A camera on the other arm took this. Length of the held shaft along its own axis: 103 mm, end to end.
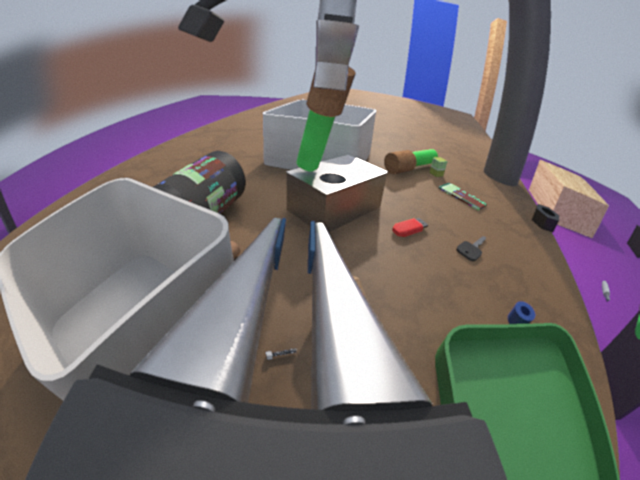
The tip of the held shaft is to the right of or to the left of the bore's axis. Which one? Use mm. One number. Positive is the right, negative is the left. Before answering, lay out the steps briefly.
Tip at (307, 163), bore at (333, 178)
Gap along the axis ≈ 5.9 mm
Pushed straight in, it lands at (307, 169)
Its miss has a component of 26.0 px to the left
Scale that way ≈ 1.04 px/mm
Offset = 26.0 / 1.04 = 25.0 mm
So: -25.0

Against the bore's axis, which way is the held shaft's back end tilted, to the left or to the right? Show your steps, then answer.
Tip at (307, 163)
50 mm back along its center line: (320, 121)
If it were straight, that would be at (310, 114)
The difference has a component of 10.7 px to the right
At about 1.12 px/mm, that's 10.7 / 1.12 = 9.6 mm
Its back end leans asin(9.6 / 50) = 11° that way, so its tip points to the left
So: right

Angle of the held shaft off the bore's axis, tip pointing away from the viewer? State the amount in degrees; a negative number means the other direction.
+17

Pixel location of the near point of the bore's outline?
(333, 184)

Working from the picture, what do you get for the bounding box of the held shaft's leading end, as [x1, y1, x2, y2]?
[296, 156, 319, 171]

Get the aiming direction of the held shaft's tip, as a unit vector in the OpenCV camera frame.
[-0.24, 0.58, 0.78]

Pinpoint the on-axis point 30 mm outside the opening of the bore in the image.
(335, 148)

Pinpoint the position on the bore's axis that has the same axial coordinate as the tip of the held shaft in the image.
(333, 172)
